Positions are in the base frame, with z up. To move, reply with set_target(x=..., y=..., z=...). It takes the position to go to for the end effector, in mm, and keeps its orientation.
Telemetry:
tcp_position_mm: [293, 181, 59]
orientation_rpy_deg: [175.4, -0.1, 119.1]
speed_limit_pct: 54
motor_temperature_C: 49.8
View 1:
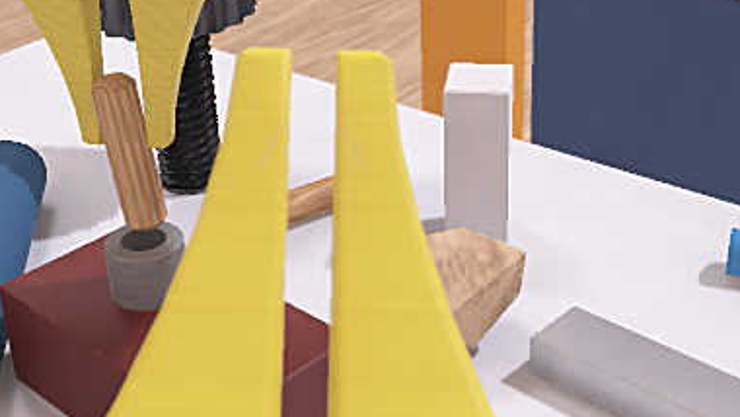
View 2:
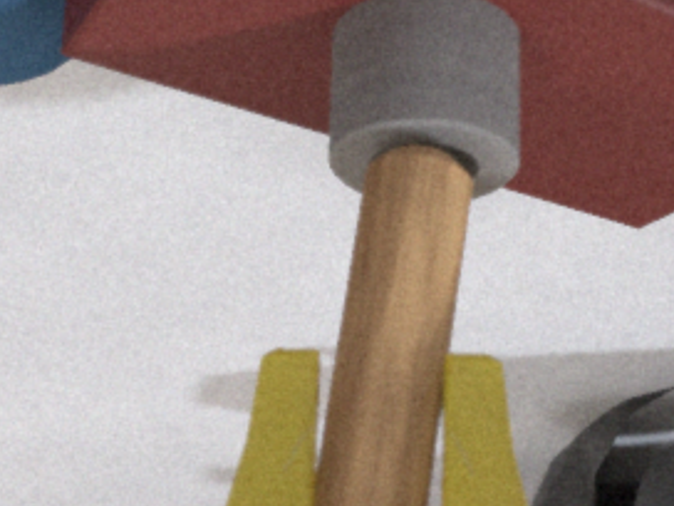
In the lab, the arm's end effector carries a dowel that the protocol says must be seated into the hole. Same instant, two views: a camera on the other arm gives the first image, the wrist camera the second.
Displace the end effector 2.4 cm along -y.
set_target(x=293, y=157, z=59)
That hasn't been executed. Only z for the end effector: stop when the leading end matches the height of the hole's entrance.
set_target(x=293, y=181, z=58)
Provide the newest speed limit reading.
54%
